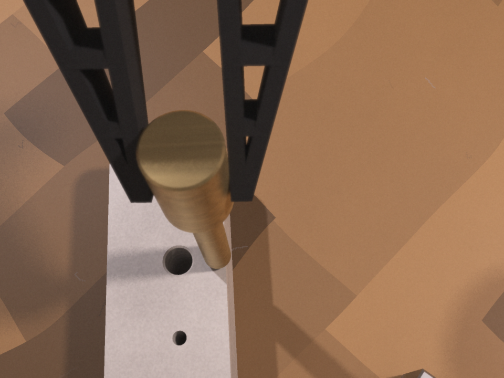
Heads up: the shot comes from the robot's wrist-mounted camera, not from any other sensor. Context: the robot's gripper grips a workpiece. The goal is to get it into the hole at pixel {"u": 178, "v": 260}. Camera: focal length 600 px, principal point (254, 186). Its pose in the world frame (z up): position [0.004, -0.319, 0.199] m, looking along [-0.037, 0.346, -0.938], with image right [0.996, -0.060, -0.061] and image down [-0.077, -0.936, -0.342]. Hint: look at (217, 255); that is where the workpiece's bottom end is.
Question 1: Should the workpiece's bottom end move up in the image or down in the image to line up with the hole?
Down
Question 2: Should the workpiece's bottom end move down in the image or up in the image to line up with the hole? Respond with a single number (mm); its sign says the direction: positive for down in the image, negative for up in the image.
1.0
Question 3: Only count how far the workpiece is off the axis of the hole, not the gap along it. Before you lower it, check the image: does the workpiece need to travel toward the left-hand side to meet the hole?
Yes
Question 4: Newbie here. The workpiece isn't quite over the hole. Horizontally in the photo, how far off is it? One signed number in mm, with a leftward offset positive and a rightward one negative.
-12.1 mm
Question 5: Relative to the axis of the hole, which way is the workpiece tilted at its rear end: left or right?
Right
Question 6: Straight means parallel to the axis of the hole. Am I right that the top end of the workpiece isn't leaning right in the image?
No
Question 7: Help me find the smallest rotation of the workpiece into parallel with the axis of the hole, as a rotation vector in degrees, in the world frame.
[1, -2, 0]
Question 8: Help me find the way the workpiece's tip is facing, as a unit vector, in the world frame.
[-0.03, -0.02, -1.00]
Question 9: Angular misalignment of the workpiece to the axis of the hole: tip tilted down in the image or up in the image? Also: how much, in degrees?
1 deg down
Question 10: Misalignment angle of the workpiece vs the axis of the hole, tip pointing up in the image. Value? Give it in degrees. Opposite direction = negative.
-1
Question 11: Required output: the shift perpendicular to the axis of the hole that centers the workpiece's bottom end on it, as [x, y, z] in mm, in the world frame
[-12.2, -0.2, 0.0]
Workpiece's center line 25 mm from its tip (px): (208, 230)
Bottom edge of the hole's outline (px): (177, 274)
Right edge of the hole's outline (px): (192, 260)
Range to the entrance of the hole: 18.4 cm
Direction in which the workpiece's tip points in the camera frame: [0.03, 0.36, 0.93]
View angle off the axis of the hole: 17 deg
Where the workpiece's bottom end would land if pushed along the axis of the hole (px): (218, 257)
